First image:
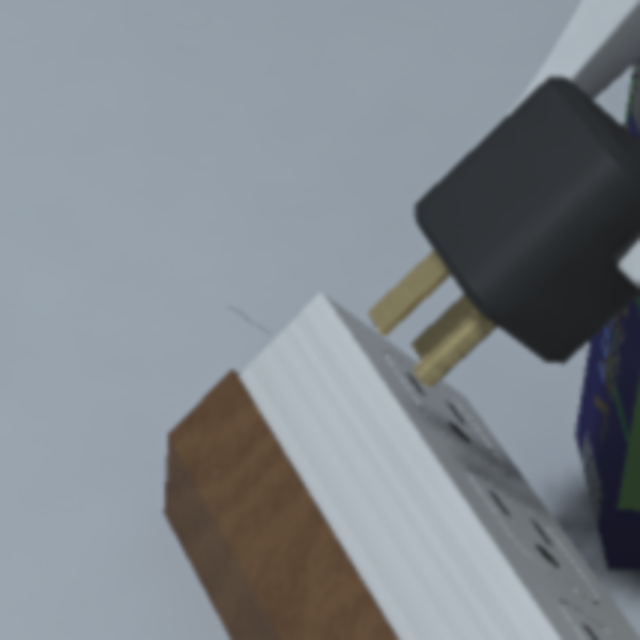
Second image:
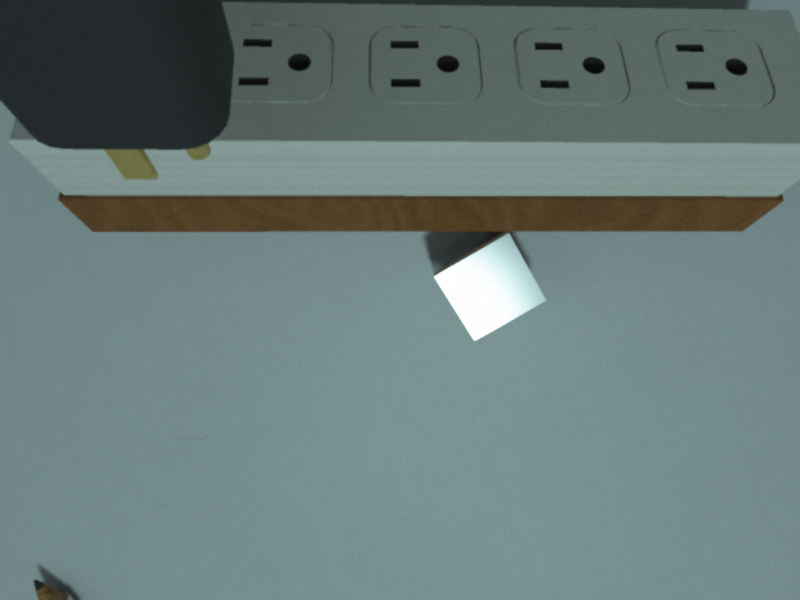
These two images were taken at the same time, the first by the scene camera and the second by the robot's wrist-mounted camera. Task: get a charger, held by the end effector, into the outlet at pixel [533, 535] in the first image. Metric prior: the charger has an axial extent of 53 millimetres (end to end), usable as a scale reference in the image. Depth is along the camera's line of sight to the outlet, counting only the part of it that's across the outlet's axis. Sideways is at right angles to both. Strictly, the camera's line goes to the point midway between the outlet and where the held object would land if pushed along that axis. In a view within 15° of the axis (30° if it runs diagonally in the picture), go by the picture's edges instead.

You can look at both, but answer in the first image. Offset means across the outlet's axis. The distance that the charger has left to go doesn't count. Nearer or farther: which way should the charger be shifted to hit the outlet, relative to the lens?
Farther

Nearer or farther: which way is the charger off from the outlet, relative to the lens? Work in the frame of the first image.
Nearer

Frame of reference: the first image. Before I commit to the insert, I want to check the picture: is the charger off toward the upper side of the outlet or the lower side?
It's off toward the upper side in the picture.

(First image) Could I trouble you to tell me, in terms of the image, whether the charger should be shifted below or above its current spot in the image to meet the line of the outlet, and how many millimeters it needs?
Below, 37.2 mm

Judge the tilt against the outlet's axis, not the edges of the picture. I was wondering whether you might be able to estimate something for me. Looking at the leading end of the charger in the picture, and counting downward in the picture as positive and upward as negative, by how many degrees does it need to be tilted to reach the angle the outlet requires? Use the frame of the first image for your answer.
+2°

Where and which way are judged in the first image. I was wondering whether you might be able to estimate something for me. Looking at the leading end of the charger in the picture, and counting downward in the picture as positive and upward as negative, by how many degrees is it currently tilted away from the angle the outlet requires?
-2°

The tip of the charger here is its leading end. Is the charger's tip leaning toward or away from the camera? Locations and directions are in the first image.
It's leaning away from the camera.

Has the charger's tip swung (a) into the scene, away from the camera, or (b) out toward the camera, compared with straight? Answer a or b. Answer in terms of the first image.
a
